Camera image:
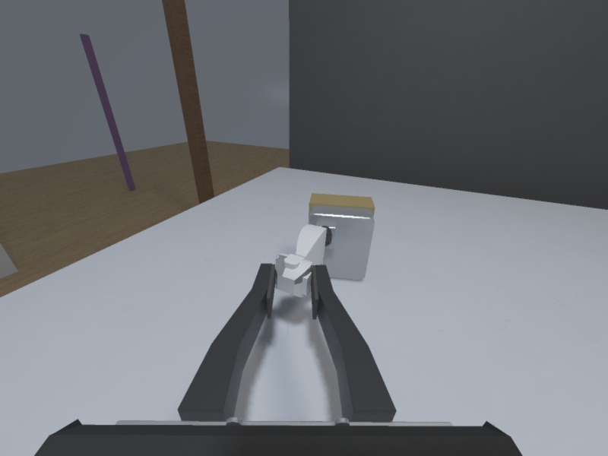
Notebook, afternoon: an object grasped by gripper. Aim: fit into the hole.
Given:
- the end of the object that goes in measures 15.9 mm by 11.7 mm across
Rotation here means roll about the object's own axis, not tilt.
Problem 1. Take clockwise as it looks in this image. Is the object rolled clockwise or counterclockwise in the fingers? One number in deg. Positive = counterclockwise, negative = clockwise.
0
